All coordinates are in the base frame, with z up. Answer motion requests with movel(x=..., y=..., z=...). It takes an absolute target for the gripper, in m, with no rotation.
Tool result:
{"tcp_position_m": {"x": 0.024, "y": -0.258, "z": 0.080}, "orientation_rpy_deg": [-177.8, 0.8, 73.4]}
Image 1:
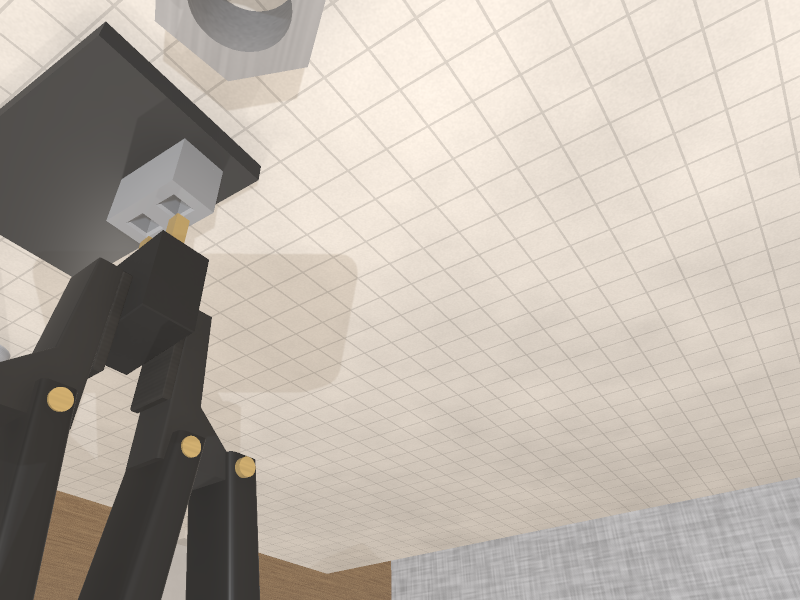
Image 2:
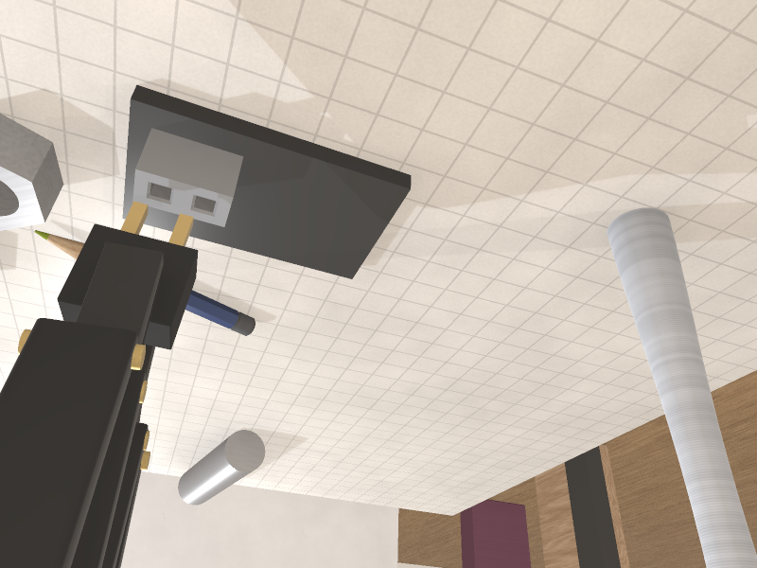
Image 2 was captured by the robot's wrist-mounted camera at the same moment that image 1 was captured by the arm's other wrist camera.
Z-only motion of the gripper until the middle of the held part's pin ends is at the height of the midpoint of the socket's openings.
movel(x=0.024, y=-0.258, z=0.073)
